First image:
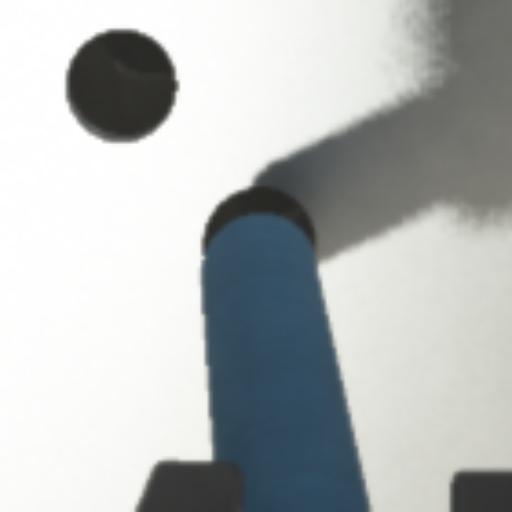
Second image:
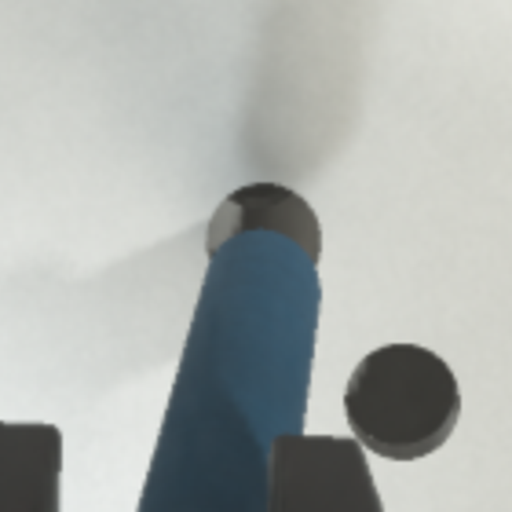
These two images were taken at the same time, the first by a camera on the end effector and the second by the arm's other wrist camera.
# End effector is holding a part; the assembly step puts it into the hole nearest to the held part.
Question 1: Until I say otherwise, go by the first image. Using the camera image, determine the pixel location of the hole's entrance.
(259, 245)
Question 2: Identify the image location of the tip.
(257, 264)
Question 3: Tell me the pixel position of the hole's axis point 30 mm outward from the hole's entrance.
(226, 445)
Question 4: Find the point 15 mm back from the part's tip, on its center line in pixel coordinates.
(272, 368)
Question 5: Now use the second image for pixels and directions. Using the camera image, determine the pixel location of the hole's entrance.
(264, 241)
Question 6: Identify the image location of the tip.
(264, 282)
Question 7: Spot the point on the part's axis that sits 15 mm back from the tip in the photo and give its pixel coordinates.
(243, 380)
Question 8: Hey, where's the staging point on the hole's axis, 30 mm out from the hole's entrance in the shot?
(284, 470)
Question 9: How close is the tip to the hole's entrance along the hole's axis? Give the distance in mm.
5 mm
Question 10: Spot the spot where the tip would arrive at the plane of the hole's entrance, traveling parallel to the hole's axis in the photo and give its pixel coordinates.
(261, 249)
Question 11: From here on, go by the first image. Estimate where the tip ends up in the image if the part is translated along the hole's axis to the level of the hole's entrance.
(261, 236)
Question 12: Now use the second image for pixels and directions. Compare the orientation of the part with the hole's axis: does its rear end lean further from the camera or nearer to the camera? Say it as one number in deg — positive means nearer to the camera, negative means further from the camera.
3
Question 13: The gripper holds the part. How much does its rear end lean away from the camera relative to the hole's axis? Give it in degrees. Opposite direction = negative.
-3
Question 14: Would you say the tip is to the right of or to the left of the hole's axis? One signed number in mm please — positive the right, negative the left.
0
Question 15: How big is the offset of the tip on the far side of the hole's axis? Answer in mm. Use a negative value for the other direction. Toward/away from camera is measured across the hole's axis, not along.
1
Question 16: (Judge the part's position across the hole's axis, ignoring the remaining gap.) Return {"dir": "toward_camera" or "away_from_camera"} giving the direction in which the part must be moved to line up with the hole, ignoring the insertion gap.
{"dir": "toward_camera"}
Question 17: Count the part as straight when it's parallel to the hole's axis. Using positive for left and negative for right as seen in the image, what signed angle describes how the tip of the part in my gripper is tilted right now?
-7°
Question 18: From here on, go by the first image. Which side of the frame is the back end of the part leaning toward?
Right
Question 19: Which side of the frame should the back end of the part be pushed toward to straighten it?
Left
